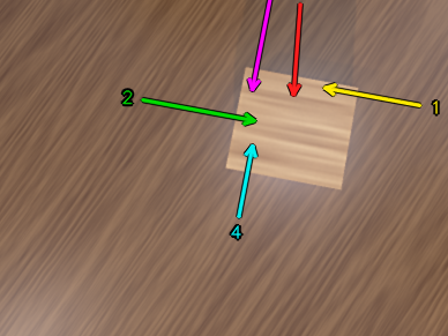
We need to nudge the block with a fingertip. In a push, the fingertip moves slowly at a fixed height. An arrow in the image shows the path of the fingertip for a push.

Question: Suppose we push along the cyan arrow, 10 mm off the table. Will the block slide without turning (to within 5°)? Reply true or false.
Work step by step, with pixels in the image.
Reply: The push goes from (238, 216) to (252, 146).
In the image, it goes mostly up.
The center of mass is at (292, 128).
The push's line passes left of the center of mass.
Pushing up, left of the center of mass, turns it clockwise.
Answer: false
